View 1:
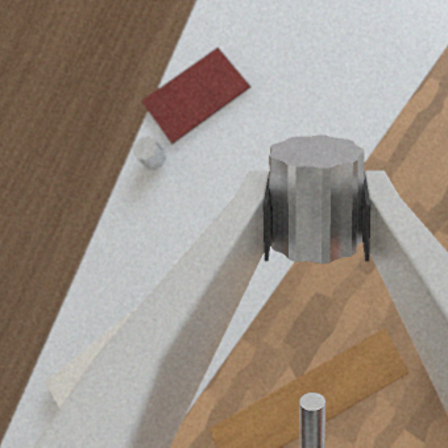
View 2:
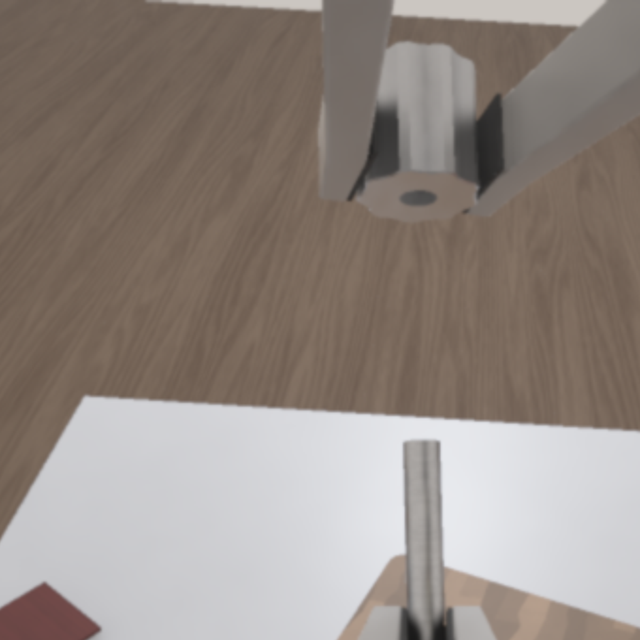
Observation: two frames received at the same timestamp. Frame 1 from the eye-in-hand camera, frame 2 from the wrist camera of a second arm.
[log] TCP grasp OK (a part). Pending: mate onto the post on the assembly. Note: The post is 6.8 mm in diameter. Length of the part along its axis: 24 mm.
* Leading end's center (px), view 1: (316, 241)
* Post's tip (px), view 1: (312, 401)
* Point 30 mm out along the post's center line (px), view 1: (312, 300)
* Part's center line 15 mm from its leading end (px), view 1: (316, 184)
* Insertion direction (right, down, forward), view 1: [0.00, 0.97, 0.26]
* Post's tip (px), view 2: (421, 442)
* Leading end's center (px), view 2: (418, 198)
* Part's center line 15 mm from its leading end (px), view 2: (416, 121)
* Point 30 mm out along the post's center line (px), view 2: (417, 280)
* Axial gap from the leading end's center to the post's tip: 46.1 mm
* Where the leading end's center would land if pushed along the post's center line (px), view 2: (425, 443)
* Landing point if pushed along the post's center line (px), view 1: (316, 399)
